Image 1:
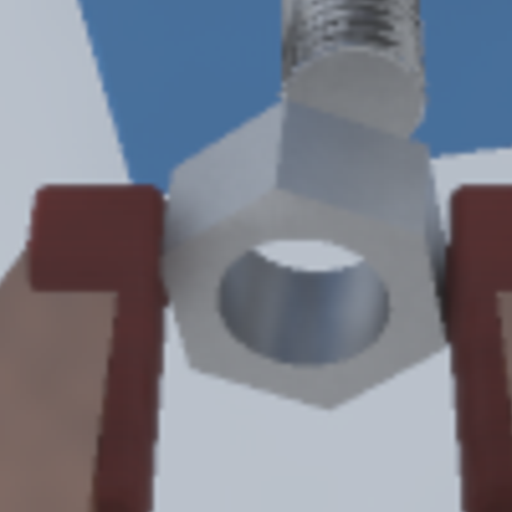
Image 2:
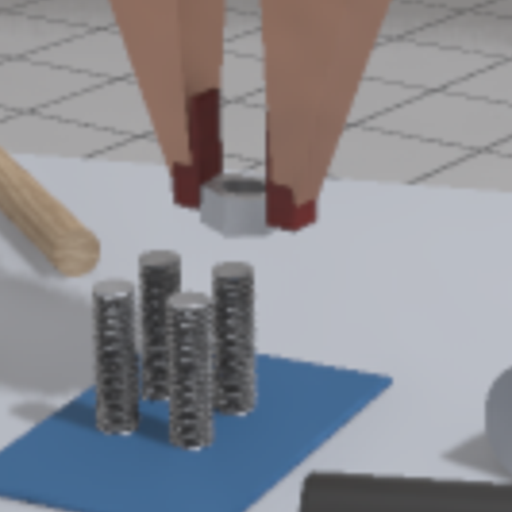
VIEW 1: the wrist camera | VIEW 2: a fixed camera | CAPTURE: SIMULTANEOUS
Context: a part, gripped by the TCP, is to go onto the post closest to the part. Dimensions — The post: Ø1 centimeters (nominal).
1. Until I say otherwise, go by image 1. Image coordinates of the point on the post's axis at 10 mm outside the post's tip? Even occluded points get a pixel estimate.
[356, 202]

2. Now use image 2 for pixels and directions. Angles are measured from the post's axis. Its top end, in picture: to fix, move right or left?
left

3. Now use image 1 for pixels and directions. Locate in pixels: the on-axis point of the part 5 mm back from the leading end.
[307, 264]

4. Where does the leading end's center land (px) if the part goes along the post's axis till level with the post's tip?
[312, 104]

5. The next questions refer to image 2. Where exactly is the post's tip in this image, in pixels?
[232, 268]

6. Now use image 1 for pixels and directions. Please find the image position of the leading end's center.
[312, 210]

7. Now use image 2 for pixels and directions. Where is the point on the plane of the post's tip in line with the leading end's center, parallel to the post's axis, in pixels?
[242, 271]

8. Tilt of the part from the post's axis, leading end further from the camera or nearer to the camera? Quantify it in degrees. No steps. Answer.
2° further

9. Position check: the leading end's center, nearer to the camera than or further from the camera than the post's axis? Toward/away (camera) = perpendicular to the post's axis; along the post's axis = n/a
Nearer

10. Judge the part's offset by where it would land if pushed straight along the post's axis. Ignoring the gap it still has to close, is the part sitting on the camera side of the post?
Yes

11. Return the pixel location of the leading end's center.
[242, 224]

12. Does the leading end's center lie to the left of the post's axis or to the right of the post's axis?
Right

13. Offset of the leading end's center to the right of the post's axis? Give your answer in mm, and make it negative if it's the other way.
+2.2

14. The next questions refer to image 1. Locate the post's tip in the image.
[353, 105]

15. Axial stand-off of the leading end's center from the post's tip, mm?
10.8 mm
